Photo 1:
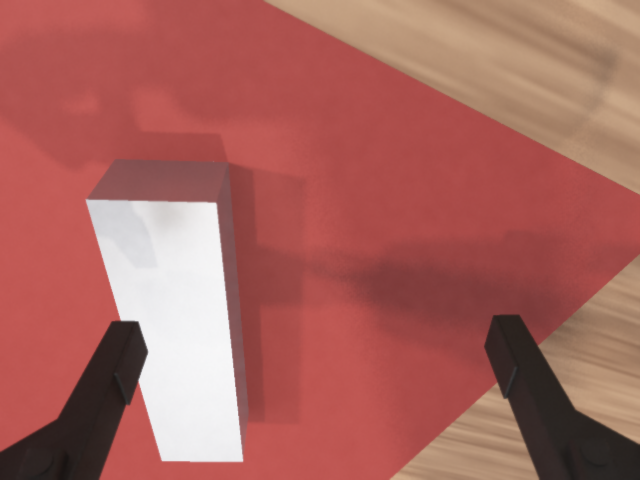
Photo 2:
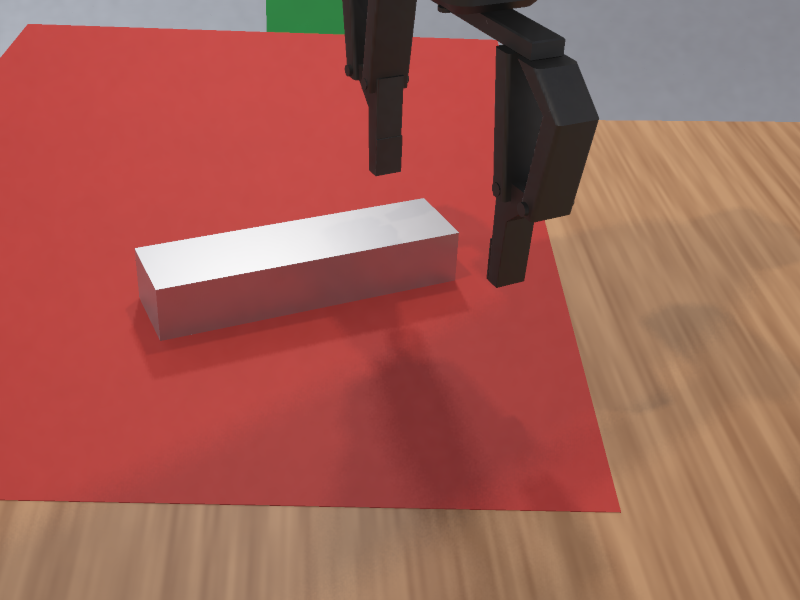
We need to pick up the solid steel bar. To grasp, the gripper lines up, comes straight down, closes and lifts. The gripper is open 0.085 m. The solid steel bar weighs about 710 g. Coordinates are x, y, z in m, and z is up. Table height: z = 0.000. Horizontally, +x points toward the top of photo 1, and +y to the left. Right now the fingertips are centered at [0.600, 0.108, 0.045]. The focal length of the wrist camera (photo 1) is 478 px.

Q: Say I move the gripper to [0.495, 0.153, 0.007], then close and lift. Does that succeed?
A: No.
